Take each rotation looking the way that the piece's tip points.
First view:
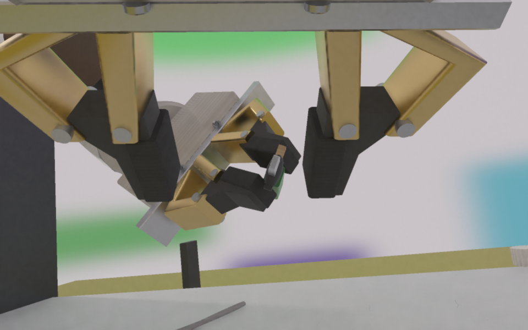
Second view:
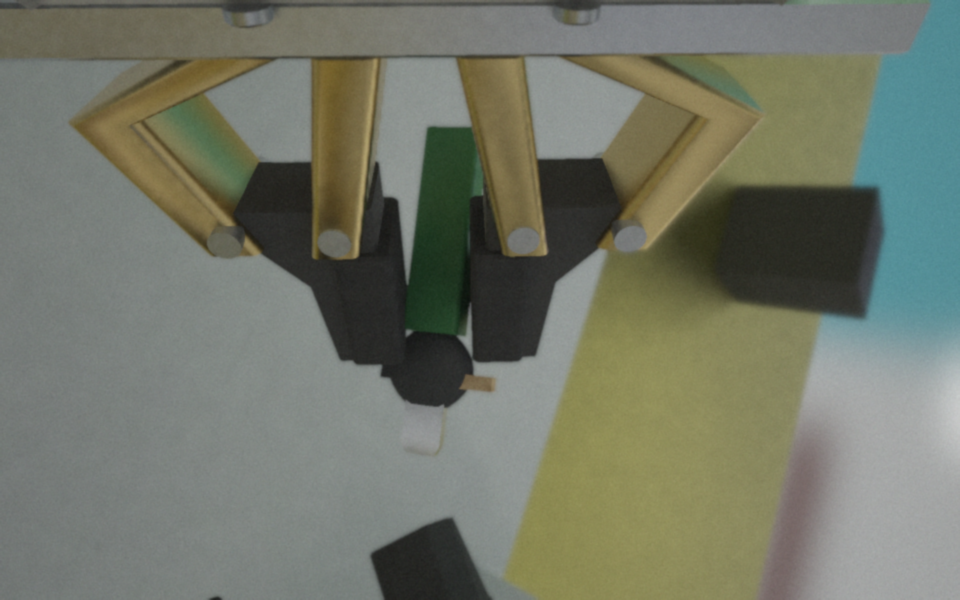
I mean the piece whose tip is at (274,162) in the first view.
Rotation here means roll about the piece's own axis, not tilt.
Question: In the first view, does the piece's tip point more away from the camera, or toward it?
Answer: toward
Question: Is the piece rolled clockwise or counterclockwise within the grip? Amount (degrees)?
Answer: 14 degrees clockwise
